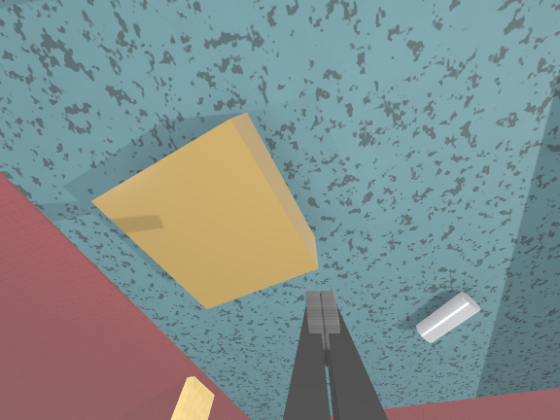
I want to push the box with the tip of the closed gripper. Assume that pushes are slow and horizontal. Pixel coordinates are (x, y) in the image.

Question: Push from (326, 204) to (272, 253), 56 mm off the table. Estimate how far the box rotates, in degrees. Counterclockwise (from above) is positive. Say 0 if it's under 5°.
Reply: -20
